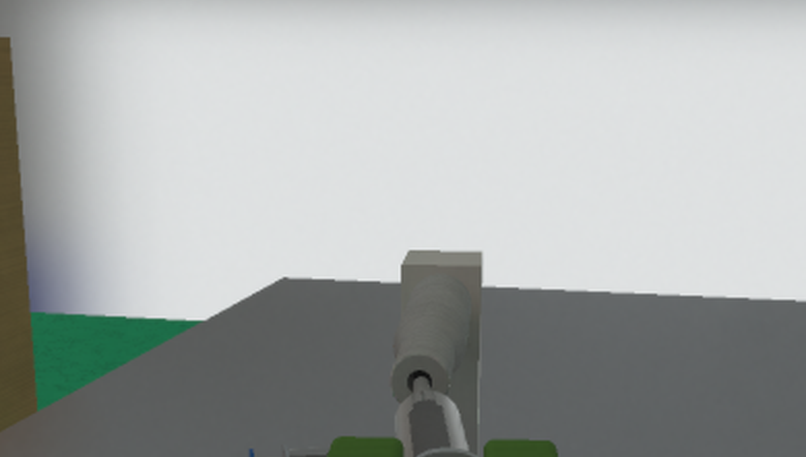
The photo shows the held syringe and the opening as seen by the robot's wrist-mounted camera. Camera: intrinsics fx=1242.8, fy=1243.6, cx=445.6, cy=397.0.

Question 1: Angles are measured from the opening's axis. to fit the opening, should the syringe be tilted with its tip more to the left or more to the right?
right
